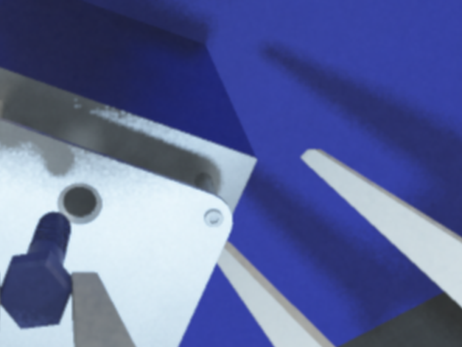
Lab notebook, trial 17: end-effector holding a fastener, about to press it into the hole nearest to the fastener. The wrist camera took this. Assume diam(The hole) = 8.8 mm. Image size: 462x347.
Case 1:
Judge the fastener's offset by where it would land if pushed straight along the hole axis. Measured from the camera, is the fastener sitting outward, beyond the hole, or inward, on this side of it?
Inward
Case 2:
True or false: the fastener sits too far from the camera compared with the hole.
False
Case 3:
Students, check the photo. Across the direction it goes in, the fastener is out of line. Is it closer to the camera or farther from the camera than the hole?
Closer
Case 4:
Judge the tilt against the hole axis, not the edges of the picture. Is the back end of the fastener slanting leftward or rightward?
It slants leftward.
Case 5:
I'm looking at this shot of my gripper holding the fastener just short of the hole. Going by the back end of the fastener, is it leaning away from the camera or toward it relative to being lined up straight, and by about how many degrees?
Toward the camera, 8°
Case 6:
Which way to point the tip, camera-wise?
Toward the camera.
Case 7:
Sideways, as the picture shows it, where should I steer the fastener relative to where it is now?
Further right
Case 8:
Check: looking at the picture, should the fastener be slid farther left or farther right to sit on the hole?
Farther right
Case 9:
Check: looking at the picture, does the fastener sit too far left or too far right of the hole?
Too far left
